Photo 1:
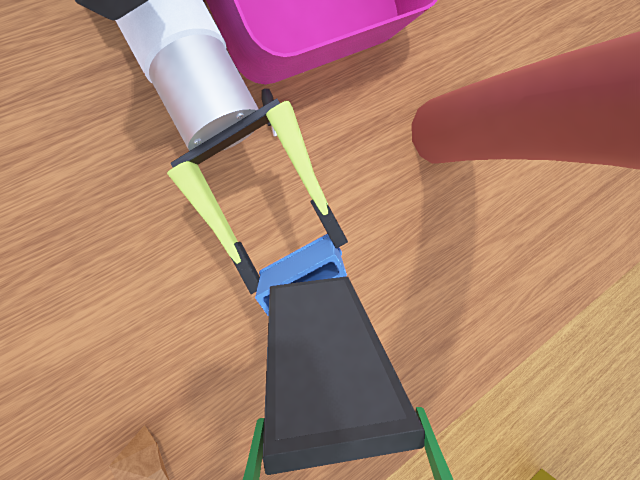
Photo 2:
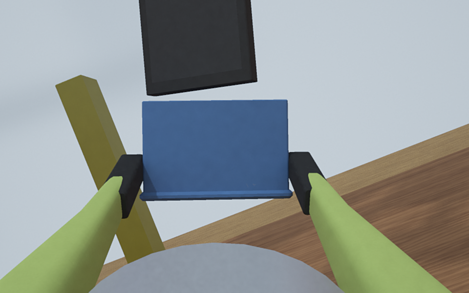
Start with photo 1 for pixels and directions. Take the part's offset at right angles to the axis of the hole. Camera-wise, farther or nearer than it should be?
Nearer
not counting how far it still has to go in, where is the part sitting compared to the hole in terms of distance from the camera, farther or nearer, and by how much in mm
nearer, 3 mm
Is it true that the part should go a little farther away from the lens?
Yes
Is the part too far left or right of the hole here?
right
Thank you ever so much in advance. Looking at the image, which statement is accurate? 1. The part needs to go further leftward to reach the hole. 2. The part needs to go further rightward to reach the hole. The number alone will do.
1
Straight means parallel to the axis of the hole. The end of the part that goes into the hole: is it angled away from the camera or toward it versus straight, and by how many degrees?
Away from the camera, 1.9°
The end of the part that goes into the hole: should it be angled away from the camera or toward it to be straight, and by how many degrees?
Toward the camera, 1.9°
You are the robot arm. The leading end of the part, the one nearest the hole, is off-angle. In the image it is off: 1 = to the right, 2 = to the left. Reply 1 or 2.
2
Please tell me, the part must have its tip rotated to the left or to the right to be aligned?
To the right.
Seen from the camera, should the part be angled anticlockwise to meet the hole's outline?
Yes
